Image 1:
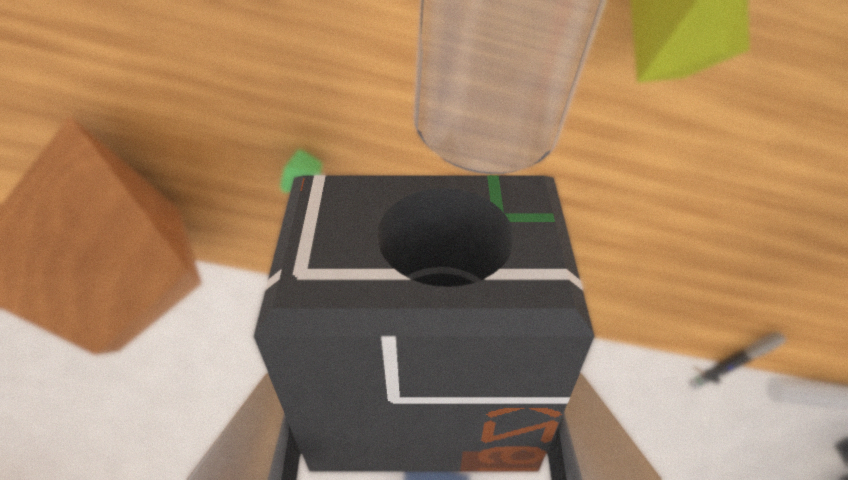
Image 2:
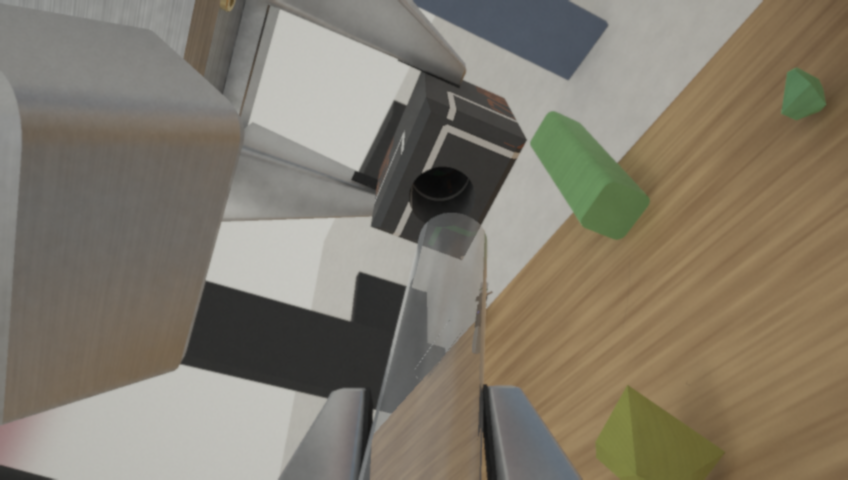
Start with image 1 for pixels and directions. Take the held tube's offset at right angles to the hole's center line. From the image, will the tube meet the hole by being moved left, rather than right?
Yes
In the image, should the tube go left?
Yes
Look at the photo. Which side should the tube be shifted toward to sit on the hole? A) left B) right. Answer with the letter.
A
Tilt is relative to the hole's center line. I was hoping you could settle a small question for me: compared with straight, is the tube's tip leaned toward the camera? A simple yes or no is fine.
No
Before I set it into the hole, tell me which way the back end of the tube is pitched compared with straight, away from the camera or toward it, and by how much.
Toward the camera by 5.9°
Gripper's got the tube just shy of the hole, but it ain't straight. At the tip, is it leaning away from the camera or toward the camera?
Away
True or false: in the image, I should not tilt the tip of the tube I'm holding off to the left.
True
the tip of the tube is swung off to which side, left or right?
left
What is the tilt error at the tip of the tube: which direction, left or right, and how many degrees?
Left, 4.0°
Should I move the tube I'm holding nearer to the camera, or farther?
I should move it nearer.
